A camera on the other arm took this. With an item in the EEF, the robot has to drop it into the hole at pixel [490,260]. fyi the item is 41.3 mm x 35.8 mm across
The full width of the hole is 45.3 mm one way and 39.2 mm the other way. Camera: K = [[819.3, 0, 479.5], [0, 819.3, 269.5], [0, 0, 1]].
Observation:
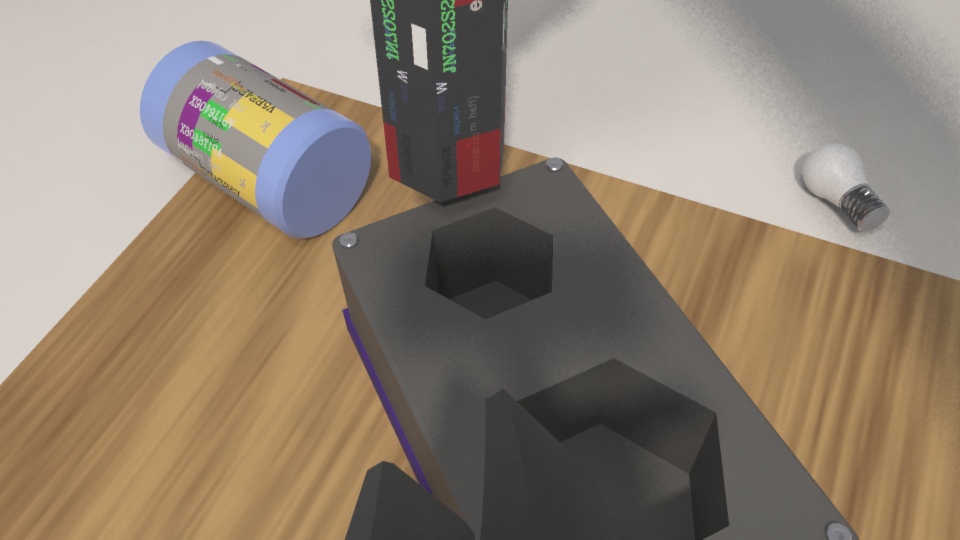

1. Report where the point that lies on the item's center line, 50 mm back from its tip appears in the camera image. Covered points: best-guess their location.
x=442, y=27
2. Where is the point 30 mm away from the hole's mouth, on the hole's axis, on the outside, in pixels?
x=489, y=195
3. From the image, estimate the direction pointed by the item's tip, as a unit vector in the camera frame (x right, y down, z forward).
[0.00, 0.68, 0.74]
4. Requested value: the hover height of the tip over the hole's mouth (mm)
10.6 mm
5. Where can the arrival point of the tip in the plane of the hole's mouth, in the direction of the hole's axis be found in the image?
x=449, y=184
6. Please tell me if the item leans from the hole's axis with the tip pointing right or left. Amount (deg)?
Left, 1°
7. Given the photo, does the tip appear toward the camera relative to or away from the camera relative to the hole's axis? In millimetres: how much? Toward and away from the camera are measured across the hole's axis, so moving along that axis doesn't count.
Away, 33.9 mm
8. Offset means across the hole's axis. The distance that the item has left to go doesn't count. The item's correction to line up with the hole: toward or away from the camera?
Toward
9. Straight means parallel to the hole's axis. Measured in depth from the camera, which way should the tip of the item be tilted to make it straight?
Away from the camera
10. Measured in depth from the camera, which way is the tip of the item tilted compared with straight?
Toward the camera
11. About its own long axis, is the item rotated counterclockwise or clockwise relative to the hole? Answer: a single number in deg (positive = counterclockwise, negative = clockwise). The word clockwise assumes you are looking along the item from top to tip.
-1
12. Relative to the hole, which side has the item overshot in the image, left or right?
Left
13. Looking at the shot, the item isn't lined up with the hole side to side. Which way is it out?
Left
